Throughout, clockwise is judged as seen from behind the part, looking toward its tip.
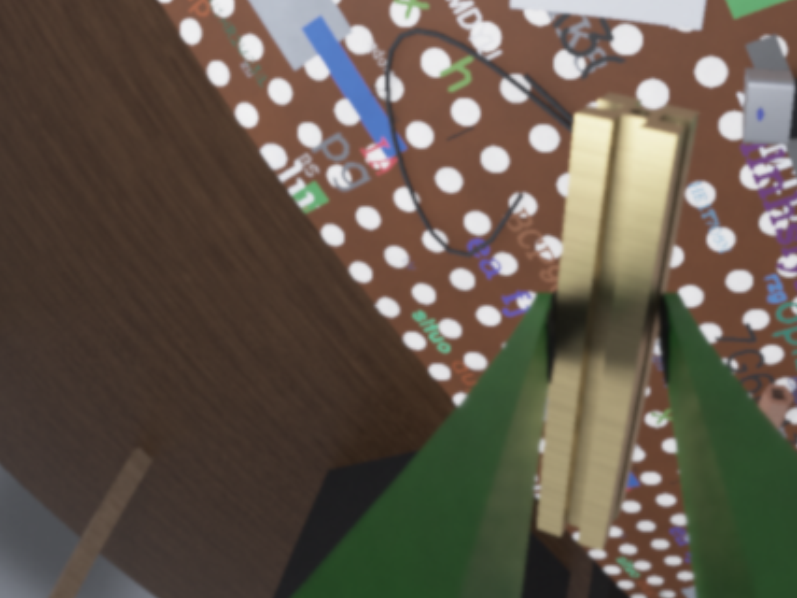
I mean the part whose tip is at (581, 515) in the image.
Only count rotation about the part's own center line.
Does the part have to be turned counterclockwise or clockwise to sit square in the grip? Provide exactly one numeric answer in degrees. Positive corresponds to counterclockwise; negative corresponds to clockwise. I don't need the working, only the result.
19
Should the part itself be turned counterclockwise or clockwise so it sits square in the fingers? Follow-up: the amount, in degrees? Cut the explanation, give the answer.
19° counterclockwise
